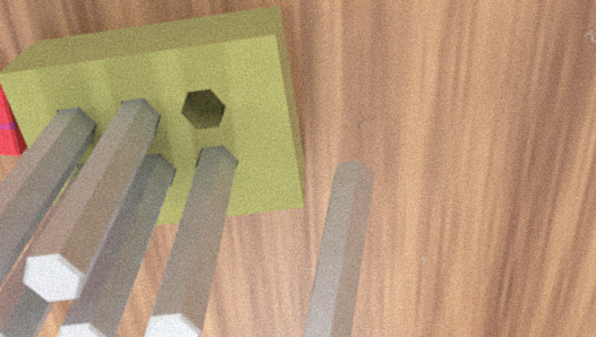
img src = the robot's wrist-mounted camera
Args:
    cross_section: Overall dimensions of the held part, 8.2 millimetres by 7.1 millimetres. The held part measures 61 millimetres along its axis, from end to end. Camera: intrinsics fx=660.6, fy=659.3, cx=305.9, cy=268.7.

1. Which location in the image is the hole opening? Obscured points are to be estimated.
[203, 109]
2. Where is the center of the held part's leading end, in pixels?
[354, 172]
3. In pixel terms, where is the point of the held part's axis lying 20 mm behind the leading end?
[339, 258]
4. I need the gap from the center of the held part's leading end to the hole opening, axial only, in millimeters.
6.3
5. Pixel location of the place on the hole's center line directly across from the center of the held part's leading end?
[198, 123]
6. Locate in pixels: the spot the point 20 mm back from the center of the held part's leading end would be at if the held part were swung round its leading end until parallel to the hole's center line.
[360, 229]
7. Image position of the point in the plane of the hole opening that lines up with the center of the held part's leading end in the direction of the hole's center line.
[352, 157]
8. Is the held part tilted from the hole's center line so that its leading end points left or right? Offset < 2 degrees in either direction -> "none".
right
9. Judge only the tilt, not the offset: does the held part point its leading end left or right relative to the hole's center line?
right
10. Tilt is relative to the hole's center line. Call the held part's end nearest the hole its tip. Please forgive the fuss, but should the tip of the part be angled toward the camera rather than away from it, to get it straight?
No
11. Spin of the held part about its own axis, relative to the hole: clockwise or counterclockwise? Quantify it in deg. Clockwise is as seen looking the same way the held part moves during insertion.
9.5 degrees counterclockwise
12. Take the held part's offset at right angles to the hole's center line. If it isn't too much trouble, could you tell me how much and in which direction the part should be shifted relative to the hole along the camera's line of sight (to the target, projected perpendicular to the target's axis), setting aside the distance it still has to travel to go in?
6.6 mm toward the camera
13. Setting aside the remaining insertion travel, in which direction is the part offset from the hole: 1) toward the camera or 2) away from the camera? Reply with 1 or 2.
2
